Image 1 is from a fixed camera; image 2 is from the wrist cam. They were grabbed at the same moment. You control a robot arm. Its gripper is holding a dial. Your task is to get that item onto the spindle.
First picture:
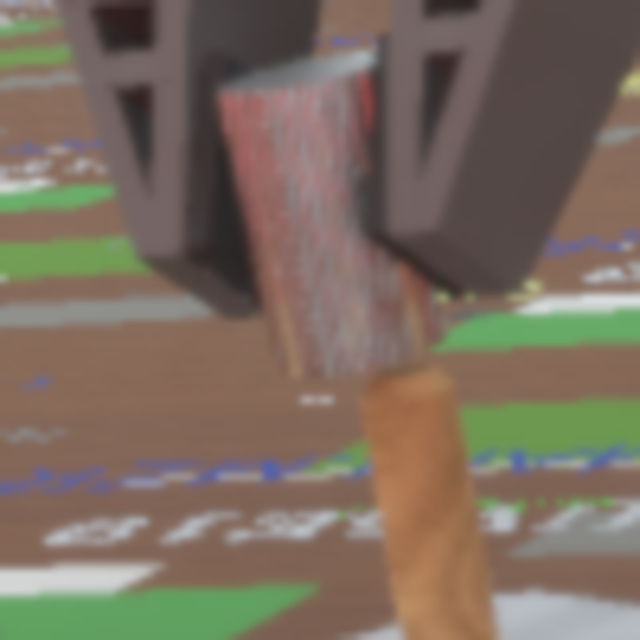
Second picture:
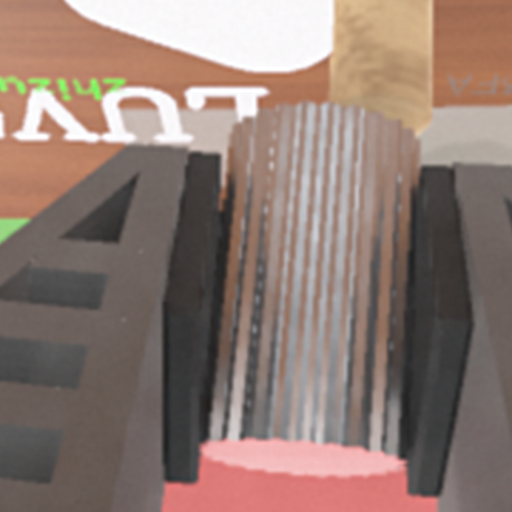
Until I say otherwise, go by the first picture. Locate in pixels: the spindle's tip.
(403, 370)
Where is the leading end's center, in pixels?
(362, 353)
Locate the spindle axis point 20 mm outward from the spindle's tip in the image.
(360, 132)
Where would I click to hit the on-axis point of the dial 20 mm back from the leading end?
(311, 118)
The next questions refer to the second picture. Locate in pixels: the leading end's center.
(325, 142)
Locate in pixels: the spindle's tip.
(379, 136)
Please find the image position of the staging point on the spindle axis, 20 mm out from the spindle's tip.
(372, 393)
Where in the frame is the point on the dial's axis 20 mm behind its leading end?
(305, 405)
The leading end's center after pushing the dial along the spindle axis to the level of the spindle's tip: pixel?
(326, 125)
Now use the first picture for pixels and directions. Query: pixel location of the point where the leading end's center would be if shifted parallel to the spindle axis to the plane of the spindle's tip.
(365, 370)
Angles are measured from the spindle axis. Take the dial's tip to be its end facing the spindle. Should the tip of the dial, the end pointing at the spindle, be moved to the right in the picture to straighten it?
No
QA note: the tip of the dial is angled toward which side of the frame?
Right
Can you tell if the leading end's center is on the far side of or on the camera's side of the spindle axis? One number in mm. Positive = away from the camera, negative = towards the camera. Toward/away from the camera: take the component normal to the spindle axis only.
3.2
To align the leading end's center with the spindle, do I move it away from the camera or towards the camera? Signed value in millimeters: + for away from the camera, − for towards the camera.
-3.2
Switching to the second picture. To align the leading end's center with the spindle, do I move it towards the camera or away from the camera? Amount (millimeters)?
Away, 1.7 mm
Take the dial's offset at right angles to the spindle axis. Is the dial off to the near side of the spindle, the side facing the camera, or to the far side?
near
